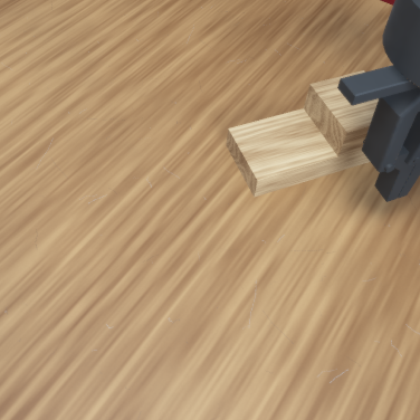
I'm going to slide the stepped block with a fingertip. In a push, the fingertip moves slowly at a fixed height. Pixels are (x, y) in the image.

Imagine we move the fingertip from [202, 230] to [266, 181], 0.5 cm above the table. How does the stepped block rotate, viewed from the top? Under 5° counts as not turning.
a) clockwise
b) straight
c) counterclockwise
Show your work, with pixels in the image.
In the image, it goes mostly right.
The center of mass is at [323, 132]. Projected to the push's height, it's at [319, 142].
The push's line passes through the center of mass.
Pushing right, through the center of mass, slides it with almost no turn.
Answer: b
